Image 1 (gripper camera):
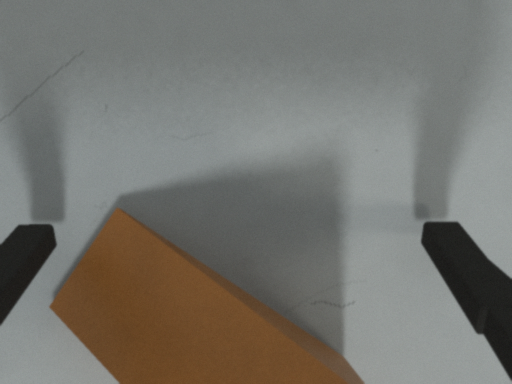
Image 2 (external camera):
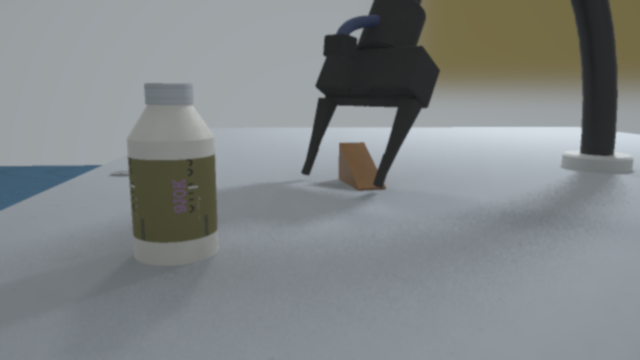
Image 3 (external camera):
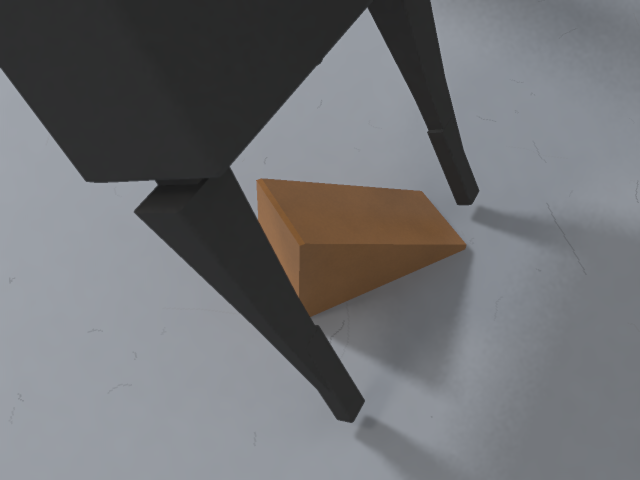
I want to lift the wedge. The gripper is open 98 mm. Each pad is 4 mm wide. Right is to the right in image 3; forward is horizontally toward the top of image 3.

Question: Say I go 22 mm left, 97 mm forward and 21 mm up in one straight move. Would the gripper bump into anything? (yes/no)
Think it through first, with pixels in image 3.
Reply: Path of the gripper's tip: [416, 292] to [354, 77]
Height above the table: 7 mm to 28 mm
After 28 mm, a finger hits the wedge at [299, 264].
Answer: yes
